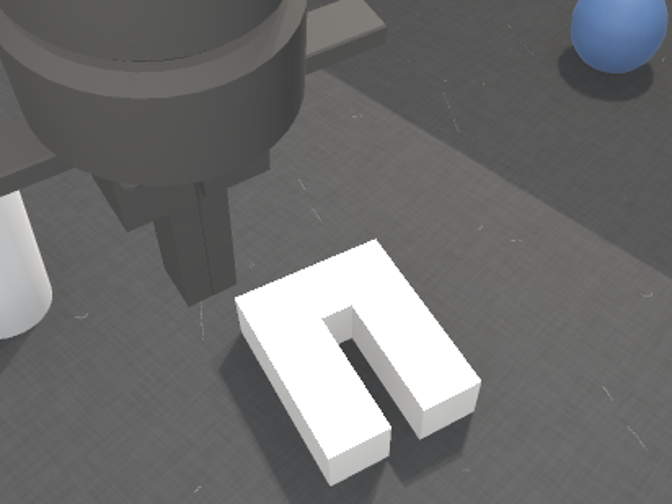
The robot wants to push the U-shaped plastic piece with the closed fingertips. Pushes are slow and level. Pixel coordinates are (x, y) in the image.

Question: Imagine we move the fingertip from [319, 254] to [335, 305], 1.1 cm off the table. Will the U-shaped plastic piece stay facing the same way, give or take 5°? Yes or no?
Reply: Yes
